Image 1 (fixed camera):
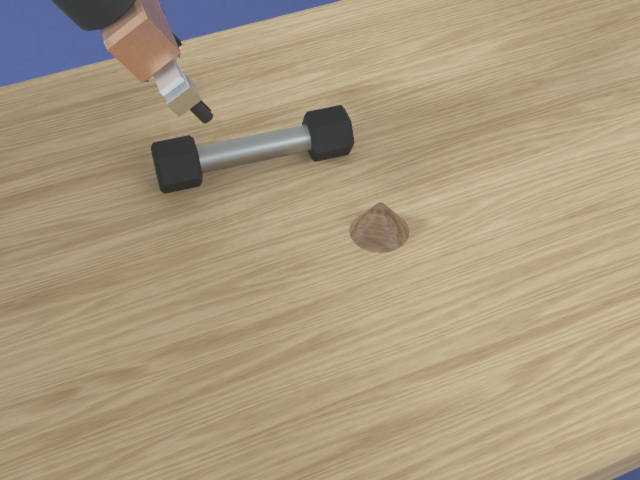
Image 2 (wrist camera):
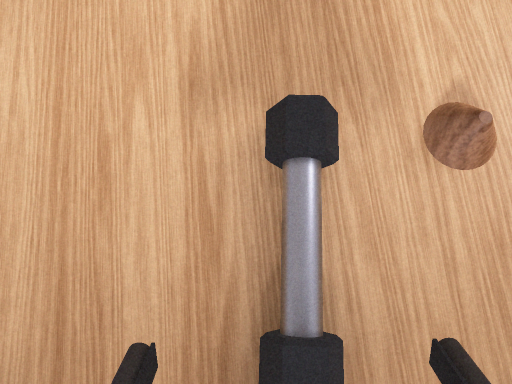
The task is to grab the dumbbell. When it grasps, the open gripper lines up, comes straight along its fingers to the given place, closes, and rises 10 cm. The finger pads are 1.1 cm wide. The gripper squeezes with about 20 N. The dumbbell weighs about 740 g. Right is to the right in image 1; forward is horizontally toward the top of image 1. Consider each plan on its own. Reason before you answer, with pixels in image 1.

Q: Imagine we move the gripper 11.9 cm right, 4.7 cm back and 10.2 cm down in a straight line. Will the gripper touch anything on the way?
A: Path of the gripper's tip: (191, 79) to (337, 206)
Height above the table: 9.7 cm to -0.5 cm
After 10.6 cm, a finger hits the dumbbell at (265, 132).
Answer: Yes

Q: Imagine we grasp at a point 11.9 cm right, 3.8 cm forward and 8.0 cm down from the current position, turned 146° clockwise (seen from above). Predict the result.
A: Open fingertips: (294, 105) and (379, 144)
Their height above the table: 1.7 cm
Way in: clear.
The fingers overlap it by 1.7 cm from their tips.
They meet a corner or a slope.
That's too steep for friction to hold.
Answer: It slips out as the fingers close.
